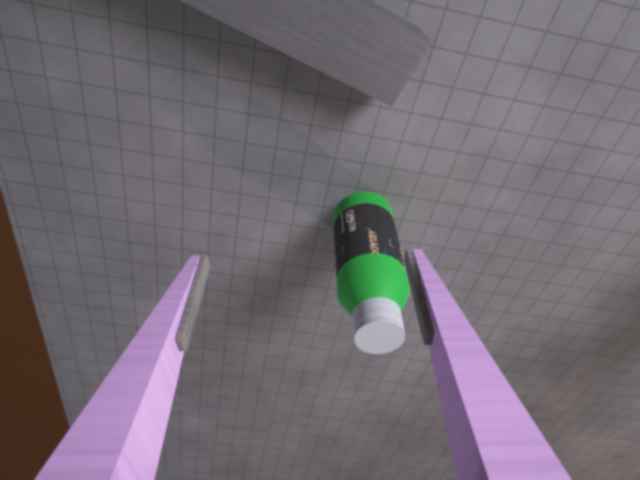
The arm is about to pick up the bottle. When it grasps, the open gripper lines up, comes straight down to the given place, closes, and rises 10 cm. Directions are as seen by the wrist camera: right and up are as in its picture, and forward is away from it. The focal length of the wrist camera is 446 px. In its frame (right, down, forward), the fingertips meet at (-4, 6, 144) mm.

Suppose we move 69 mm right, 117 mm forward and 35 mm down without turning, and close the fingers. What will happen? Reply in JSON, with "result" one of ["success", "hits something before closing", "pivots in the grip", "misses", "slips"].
{"result": "hits something before closing"}
